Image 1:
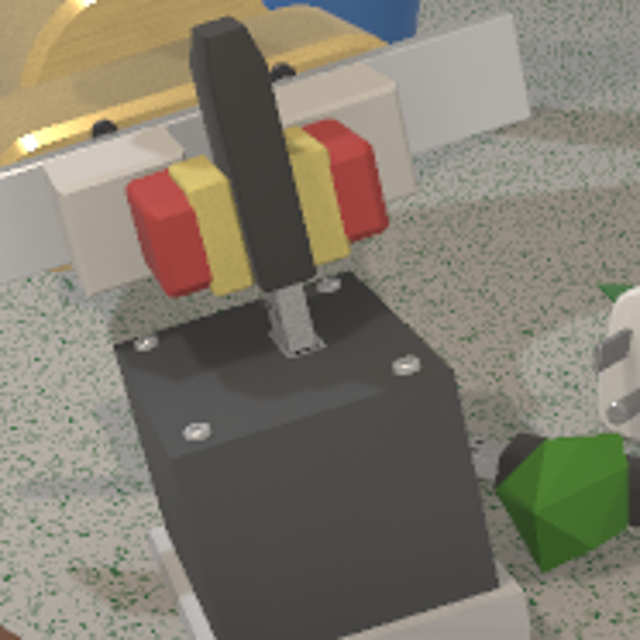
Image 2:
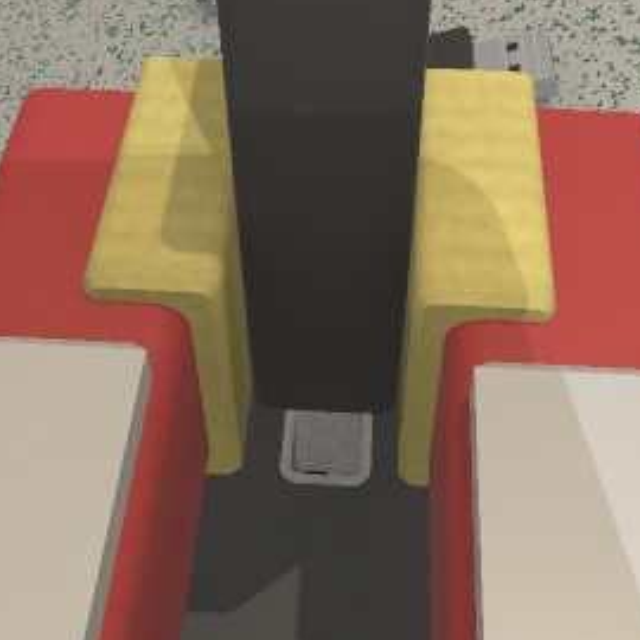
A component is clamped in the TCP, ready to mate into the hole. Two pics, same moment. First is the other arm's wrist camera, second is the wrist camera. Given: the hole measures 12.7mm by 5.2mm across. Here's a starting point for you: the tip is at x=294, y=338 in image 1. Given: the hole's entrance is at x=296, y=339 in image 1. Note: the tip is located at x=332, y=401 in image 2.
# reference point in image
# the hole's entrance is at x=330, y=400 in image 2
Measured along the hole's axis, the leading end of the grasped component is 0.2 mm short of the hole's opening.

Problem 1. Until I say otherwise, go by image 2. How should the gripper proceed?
It's lined up and straight, so slide it straight in.

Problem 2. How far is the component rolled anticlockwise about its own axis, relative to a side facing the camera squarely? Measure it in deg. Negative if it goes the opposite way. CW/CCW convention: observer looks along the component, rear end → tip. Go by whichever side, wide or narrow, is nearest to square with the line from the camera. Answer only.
-3
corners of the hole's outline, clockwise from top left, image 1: x=272, y=332, x=301, y=323, x=321, y=346, x=291, y=356
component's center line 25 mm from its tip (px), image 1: x=260, y=197
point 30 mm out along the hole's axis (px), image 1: x=254, y=169
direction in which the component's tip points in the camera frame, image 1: [0.28, 0.89, 0.37]
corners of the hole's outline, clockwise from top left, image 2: x=303, y=330, x=366, y=334, x=360, y=477, x=289, y=473
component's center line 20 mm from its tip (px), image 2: x=332, y=231
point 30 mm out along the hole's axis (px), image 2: x=329, y=116
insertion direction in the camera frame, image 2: [0.00, 0.70, 0.72]
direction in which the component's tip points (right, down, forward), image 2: [0.00, 0.70, 0.72]
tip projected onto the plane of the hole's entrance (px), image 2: x=332, y=402
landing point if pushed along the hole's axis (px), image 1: x=294, y=339
